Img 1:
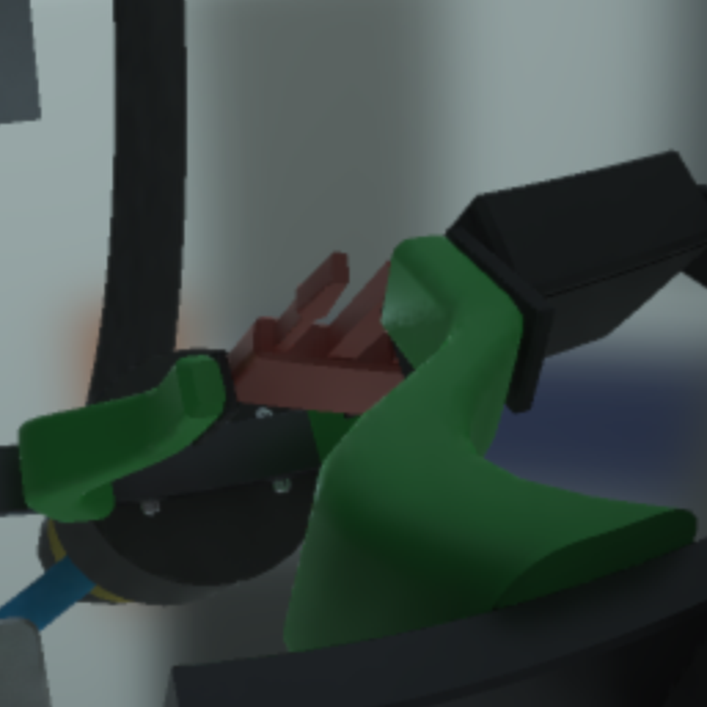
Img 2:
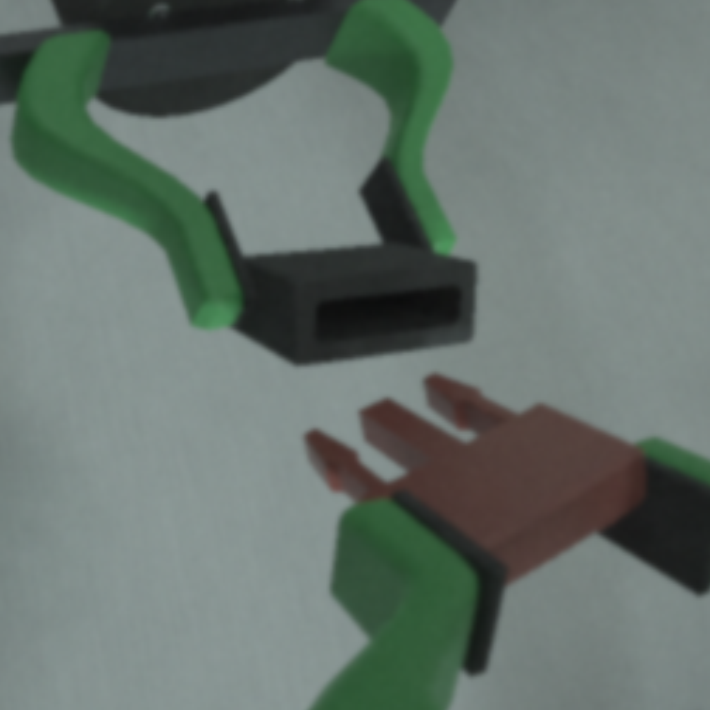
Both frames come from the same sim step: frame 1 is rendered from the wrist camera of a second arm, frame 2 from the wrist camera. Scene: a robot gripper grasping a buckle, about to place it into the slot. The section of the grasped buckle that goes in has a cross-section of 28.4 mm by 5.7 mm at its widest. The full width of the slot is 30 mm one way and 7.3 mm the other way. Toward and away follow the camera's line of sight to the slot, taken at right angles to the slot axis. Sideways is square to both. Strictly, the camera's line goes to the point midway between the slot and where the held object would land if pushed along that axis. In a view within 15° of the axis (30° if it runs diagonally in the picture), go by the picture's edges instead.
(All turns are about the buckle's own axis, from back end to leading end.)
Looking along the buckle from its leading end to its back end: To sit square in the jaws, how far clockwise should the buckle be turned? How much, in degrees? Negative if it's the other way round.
-17

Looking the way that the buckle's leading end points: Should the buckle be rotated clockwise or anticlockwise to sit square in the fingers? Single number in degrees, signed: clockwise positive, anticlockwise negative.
17

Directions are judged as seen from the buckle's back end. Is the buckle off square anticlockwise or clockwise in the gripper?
Anticlockwise
